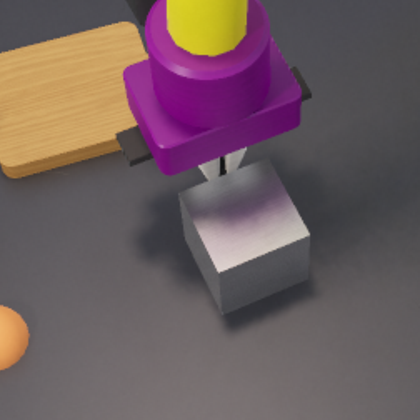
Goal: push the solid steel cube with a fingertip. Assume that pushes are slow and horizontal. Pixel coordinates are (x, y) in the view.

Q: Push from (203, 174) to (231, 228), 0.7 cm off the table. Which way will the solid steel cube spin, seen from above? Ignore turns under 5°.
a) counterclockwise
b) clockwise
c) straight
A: c
